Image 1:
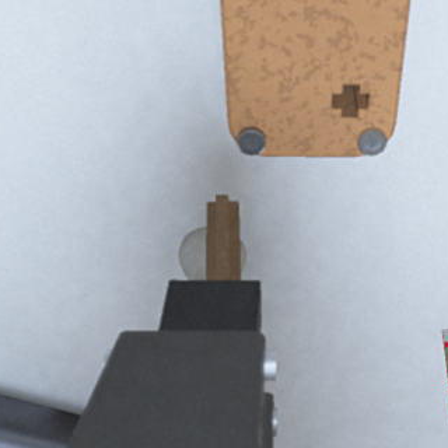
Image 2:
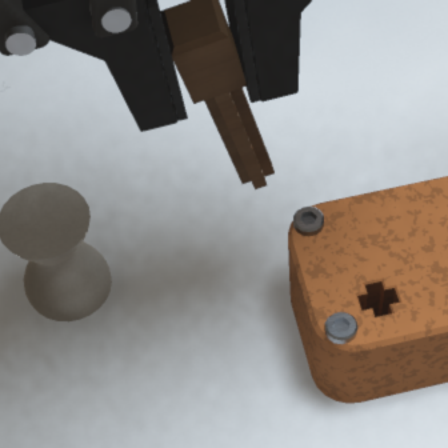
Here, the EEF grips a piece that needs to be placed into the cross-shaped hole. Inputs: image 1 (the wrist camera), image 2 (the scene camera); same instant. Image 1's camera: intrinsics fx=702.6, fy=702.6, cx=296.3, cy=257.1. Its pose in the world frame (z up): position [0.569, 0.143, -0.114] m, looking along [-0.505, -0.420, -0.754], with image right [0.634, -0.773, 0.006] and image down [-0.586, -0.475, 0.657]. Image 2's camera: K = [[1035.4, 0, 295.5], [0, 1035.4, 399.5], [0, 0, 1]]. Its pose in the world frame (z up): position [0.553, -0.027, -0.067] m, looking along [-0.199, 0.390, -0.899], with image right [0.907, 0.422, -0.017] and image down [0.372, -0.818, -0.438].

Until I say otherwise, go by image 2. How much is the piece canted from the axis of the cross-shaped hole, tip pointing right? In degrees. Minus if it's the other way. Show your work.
Tip at [257, 173]
30 mm back along its center line: [220, 87]
If it were straight, that would be at [248, 71]
The difference has a component of 27.7 px left
At about 5.37 px/mm, that's 27.7 / 5.37 = 5.2 mm
Its back end leans asin(5.2 / 30) = 10° that way, so its tip points right
Final answer: 10
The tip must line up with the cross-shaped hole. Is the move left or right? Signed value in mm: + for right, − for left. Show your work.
Tip at [257, 173], cross-shaped hole at [378, 298]
Gap along the axis ≈ 12.9 mm
Pushed straight in, it lands at [260, 210]
Its miss has a component of 118.6 px left
Scale that way ≈ 4.58 px/mm
Offset = 118.6 / 4.58 = 25.9 mm
Final answer: 25.9
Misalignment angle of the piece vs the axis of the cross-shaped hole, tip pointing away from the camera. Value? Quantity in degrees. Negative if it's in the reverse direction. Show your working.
Tip at [257, 173]
30 mm back along its center line: [220, 87]
If it were straight, that would be at [248, 71]
The difference has a component of 13.8 px toward the camera
At about 4.11 px/mm, that's 13.8 / 4.11 = 3.4 mm
Its back end leans asin(3.4 / 30) = 7° that way, so its tip points away from the camera
Final answer: 7
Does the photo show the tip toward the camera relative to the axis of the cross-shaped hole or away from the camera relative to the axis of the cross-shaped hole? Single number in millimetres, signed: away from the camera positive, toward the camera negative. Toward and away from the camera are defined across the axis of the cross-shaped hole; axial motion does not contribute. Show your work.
Image 2: tip at [257, 173], cross-shaped hole at [378, 298]
Image 1: tip at [223, 205], cross-shaped hole at [350, 102]
Let g be the gap along the axis, d the offset away from image 2's camera, and s the offset to the right in image 2
s ≈ -25.9 mm
In image 2 it looks 23.7 mm out along the axis: 0.53 g + 0.85 d + 0.09 s = 23.7
In image 1 it looks 18.5 mm out along the axis: 0.48 g - 0.36 d - 0.8 s = 18.5
Solving: g = 12.5 mm, d = 22.8 mm
Final answer: 22.8
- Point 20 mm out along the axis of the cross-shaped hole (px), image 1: [356, 150]
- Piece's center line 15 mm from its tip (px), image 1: [223, 257]
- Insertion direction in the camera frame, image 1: [-0.01, -0.66, 0.75]
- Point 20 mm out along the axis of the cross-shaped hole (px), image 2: [383, 244]
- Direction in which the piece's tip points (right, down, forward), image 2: [0.19, 0.33, 0.93]
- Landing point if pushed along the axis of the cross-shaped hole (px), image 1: [227, 173]
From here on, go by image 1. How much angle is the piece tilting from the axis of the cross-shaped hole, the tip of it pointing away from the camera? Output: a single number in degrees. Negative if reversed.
-11
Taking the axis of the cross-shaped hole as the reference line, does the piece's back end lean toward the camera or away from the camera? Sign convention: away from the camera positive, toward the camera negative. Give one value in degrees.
11
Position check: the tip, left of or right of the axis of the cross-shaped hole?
Left
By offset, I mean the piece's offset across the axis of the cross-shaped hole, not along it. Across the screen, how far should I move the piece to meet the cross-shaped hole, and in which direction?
28.6 mm to the right
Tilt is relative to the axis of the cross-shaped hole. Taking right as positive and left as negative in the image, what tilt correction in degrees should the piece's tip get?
4°
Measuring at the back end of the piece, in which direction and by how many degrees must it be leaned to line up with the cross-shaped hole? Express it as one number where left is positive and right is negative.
+4°
